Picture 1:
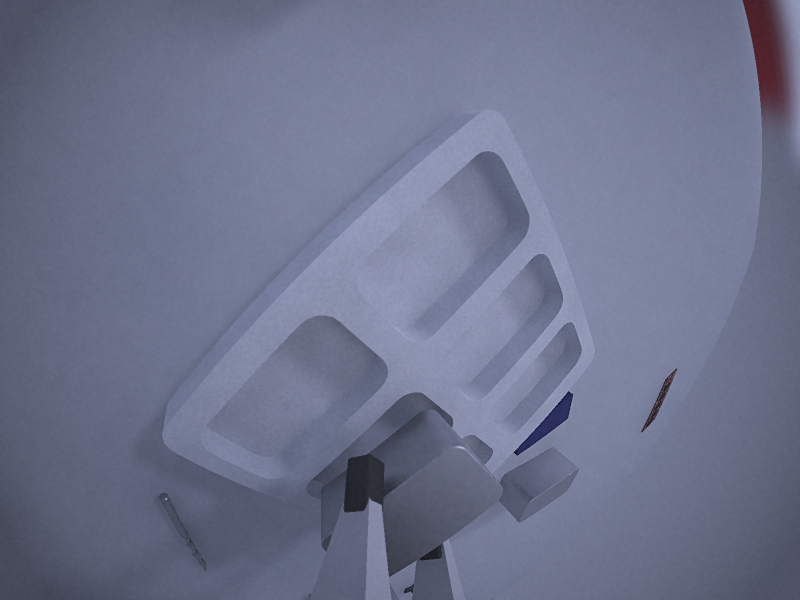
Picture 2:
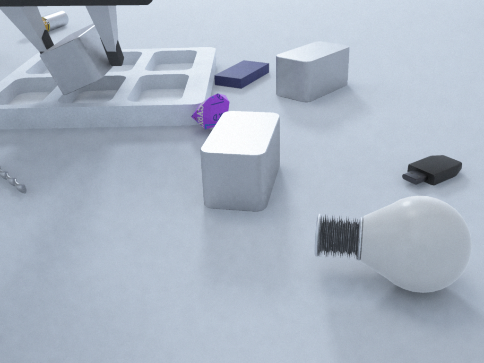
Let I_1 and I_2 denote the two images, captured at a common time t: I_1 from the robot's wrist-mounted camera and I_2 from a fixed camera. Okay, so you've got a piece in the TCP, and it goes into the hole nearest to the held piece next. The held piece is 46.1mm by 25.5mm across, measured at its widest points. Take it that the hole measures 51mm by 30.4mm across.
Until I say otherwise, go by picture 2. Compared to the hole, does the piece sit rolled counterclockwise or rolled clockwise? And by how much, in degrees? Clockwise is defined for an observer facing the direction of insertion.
Clockwise, 5°
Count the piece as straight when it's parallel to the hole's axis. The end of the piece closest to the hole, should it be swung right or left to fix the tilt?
It should be swung left.
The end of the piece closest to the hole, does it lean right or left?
It leans right.
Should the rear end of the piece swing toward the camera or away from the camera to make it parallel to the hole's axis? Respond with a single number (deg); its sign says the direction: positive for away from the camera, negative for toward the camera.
-7
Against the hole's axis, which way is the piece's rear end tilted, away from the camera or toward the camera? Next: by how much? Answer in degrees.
Away, 7°
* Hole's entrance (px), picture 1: [382, 459]
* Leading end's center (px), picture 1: [396, 475]
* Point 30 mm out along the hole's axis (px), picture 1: [427, 529]
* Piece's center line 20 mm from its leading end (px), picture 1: [410, 514]
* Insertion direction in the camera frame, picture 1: [-0.44, -0.34, 0.83]
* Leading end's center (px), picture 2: [94, 75]
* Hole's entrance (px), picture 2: [93, 88]
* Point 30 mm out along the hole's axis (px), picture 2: [85, 36]
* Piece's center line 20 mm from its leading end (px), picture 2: [76, 43]
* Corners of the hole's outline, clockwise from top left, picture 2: [79, 76], [128, 75], [110, 102], [54, 103]
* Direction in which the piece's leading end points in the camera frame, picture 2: [0.41, 0.82, 0.40]
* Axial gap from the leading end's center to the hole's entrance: 8 mm
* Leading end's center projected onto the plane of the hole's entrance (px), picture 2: [96, 88]
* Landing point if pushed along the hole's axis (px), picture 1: [386, 459]
